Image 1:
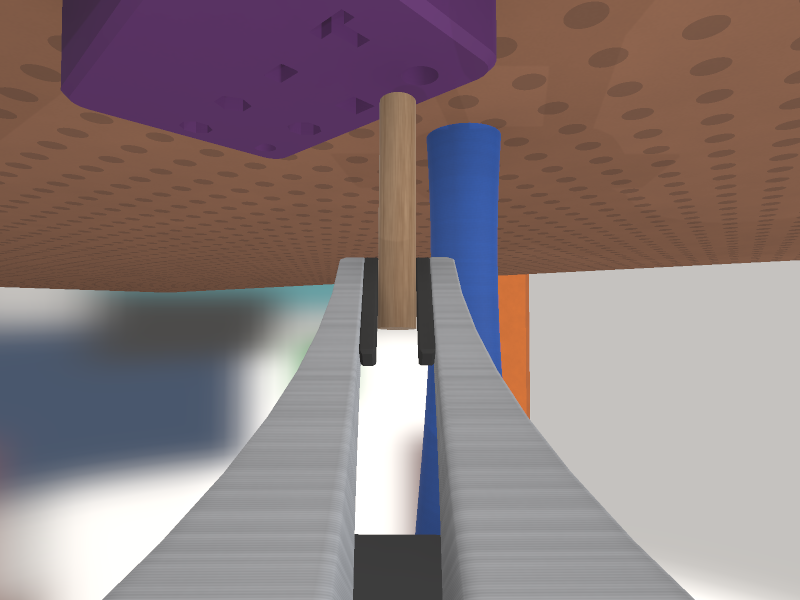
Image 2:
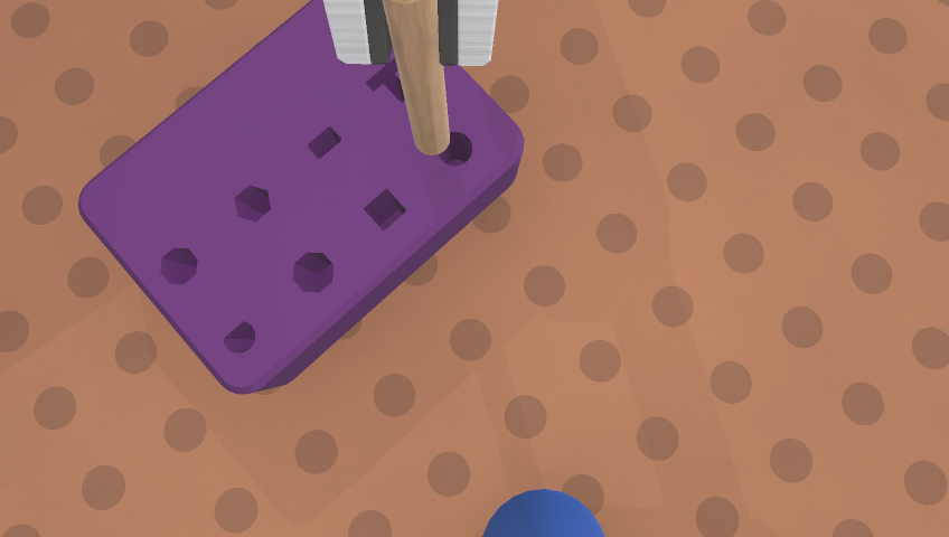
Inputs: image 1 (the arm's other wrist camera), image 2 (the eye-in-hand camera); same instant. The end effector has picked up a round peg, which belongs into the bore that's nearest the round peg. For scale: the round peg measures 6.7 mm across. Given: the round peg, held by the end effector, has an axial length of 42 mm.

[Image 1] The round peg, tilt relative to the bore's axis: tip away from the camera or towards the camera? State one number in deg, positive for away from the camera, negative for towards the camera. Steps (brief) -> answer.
If it were straight, the round peg would be seen about 65° from end-on
It's seen about 59° from end-on
Its rear end leans 65 - 59 = 6° towards the camera, so its tip points away from the camera
Answer: 6
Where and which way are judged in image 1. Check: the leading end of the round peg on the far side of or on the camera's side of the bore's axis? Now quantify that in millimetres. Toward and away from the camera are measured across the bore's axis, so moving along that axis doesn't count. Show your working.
Image 1: tip at (397, 102), bore at (419, 76)
Image 2: tip at (432, 138), bore at (454, 148)
Let g be the gap along the axis, d the offset away from image 1's camera, and s the offset to the right in image 1
s ≈ -4.0 mm
In image 1 it looks 4.3 mm out along the axis: 0.89 g + 0.46 d + 0.01 s = 4.3
In image 2 it looks 2.2 mm out along the axis: 0.32 g - 0.94 d - 0.08 s = 2.2
Solving: g = 5.0 mm, d = -0.3 mm
Answer: 0.3 mm to the camera's side
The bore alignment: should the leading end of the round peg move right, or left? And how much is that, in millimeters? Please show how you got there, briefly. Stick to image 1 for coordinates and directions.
Tip at (397, 102), bore at (419, 76)
Gap along the axis ≈ 5.0 mm
Pushed straight in, it lands at (397, 75)
Its miss has a component of 21.9 px left
Scale that way ≈ 5.43 px/mm
Offset = 21.9 / 5.43 = 4.0 mm
Answer: 4.0 mm right
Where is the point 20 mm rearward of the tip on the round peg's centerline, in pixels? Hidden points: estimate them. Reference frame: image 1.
(397, 207)
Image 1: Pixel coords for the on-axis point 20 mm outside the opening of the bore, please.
(420, 183)
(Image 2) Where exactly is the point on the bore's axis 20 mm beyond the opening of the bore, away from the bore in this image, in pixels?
(450, 107)
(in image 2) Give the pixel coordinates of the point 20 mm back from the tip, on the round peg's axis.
(422, 80)
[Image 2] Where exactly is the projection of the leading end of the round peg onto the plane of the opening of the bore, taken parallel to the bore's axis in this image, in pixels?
(433, 147)
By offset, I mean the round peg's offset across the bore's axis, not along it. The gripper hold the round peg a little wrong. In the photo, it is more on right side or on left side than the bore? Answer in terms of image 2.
Left side
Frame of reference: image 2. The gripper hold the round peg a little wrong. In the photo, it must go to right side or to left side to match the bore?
Right side
